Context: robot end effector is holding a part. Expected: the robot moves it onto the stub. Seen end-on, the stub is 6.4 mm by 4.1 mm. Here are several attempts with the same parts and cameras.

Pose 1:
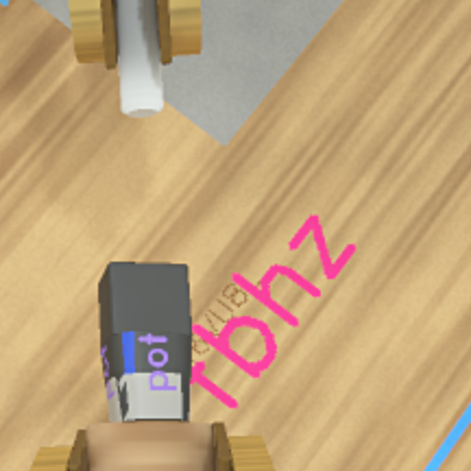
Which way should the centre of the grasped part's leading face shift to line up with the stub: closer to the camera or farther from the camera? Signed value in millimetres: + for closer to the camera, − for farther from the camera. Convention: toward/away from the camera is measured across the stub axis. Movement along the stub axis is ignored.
-1
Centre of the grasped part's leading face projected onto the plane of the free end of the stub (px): [133, 110]
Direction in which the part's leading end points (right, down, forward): [-0.04, -0.97, 0.23]

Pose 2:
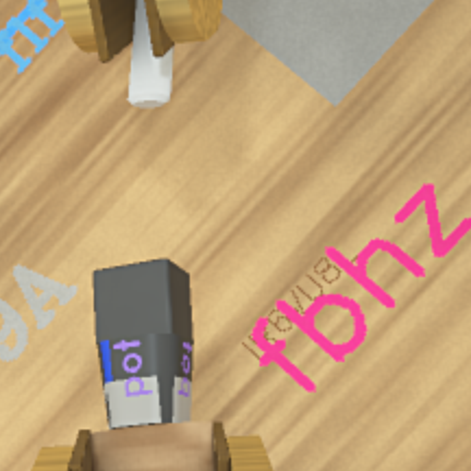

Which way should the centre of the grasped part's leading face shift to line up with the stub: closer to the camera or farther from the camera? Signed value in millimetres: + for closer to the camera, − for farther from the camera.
-1
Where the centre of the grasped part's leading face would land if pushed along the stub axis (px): [155, 101]
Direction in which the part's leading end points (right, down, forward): [-0.05, -0.99, 0.16]

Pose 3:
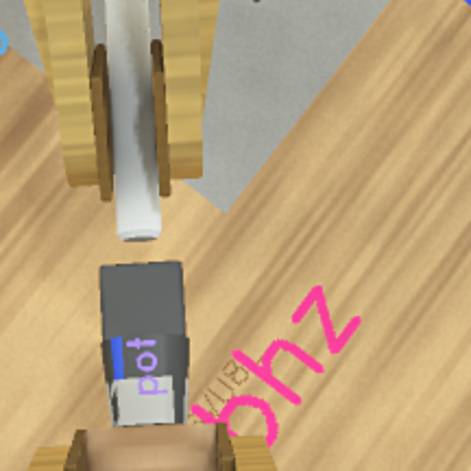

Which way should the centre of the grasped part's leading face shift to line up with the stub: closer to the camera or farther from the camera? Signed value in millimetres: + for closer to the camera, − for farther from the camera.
0
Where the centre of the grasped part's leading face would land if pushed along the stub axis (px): [139, 239]
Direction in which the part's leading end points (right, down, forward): [-0.05, -0.99, 0.16]

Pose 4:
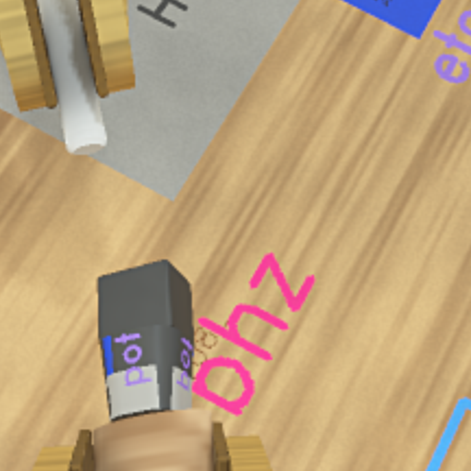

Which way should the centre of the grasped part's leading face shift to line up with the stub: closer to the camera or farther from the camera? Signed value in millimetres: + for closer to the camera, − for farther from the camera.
+1
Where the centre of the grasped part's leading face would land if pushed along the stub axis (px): [115, 148]
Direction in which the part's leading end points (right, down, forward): [-0.03, -0.93, 0.36]

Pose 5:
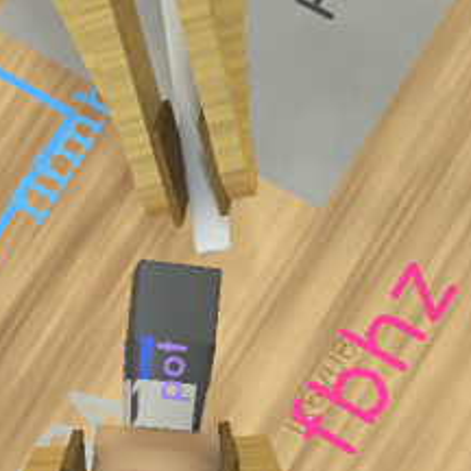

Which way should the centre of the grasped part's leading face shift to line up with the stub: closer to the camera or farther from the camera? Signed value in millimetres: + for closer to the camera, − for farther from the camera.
-34
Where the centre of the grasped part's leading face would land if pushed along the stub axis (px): [164, 183]
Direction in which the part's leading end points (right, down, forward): [0.10, -0.99, 0.10]

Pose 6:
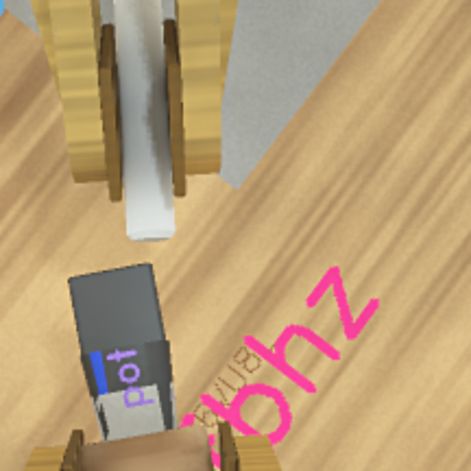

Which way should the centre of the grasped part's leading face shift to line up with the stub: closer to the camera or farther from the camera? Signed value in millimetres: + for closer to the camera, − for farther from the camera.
+6
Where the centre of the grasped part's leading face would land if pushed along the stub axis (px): [110, 253]
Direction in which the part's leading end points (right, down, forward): [-0.18, -0.98, 0.04]

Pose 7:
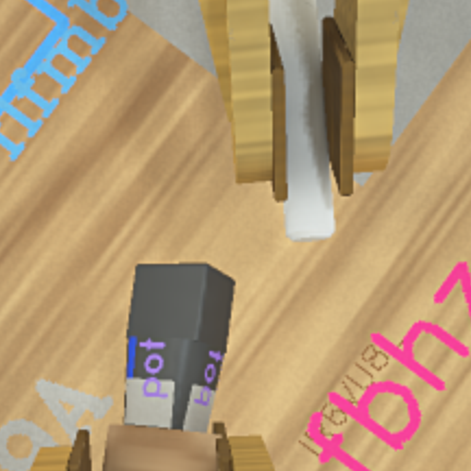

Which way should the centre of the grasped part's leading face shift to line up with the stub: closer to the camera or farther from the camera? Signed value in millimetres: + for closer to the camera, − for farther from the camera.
+6
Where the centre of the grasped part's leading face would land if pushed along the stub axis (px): [185, 261]
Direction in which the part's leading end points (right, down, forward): [0.14, -0.99, 0.10]

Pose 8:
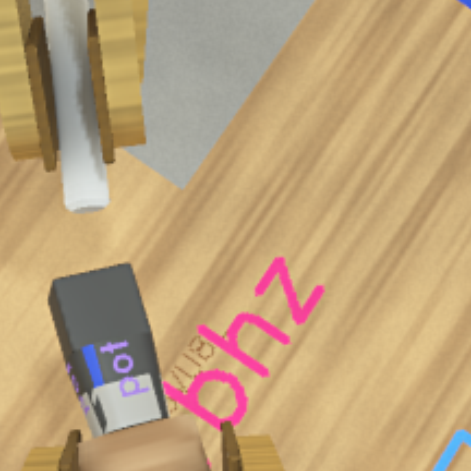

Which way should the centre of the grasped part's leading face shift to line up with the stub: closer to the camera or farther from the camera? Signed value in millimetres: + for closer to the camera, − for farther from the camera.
+2
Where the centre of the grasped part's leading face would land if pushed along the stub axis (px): [81, 215]
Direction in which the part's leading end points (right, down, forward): [-0.28, -0.94, 0.18]
